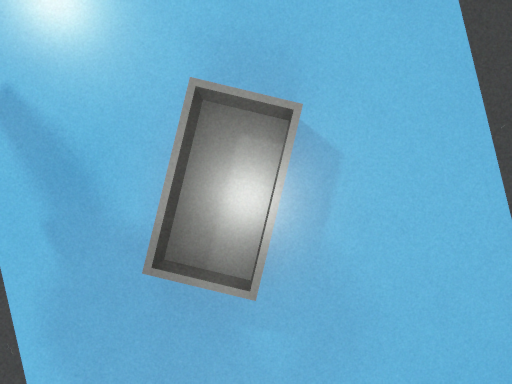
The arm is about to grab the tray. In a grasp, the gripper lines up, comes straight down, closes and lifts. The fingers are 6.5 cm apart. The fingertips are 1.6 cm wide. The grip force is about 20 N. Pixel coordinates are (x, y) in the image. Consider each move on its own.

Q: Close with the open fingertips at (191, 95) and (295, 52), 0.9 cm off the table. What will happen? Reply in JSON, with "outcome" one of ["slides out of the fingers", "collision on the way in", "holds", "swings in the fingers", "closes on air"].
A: {"outcome": "collision on the way in"}

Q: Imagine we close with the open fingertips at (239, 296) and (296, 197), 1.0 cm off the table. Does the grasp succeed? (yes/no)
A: no
